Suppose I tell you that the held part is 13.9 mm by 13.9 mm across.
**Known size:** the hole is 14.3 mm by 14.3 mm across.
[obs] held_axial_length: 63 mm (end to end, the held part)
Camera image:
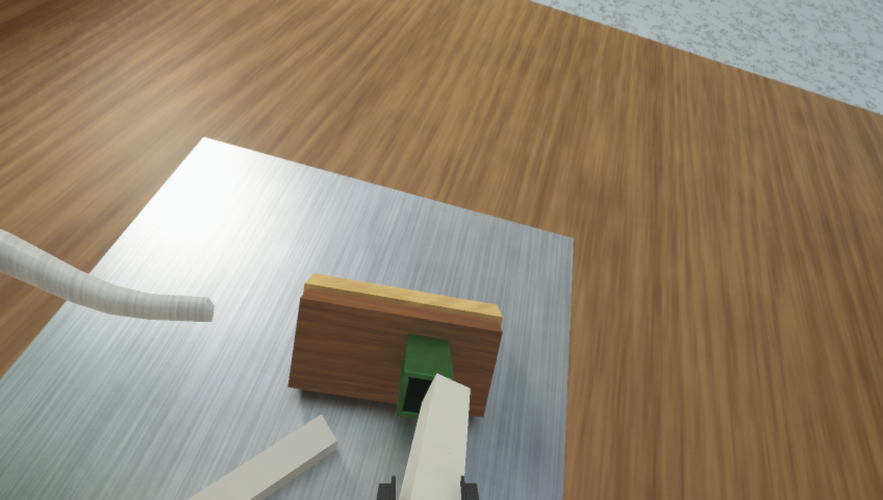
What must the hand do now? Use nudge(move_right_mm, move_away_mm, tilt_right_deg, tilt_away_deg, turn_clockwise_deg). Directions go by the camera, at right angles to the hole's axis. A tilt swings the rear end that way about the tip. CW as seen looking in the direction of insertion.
nudge(-8.2, 1.3, 8, -3, -14)
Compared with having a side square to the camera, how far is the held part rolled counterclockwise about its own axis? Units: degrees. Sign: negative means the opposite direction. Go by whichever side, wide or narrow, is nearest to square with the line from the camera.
-16
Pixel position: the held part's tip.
[445, 395]
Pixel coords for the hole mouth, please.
[424, 397]
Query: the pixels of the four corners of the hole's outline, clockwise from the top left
[409, 377], [446, 383], [439, 417], [403, 411]
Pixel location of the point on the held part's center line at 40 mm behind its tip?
[434, 469]
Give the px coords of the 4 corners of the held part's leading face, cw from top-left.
[436, 373], [470, 388], [454, 417], [422, 402]
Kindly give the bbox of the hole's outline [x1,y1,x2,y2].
[403, 377, 446, 417]
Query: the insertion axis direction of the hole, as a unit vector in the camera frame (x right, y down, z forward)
[-0.04, -0.19, 0.98]
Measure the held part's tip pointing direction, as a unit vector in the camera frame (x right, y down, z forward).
[0.10, -0.25, 0.96]
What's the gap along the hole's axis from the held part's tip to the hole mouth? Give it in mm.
1.6 mm
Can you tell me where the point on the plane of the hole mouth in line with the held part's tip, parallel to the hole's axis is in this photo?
[445, 393]
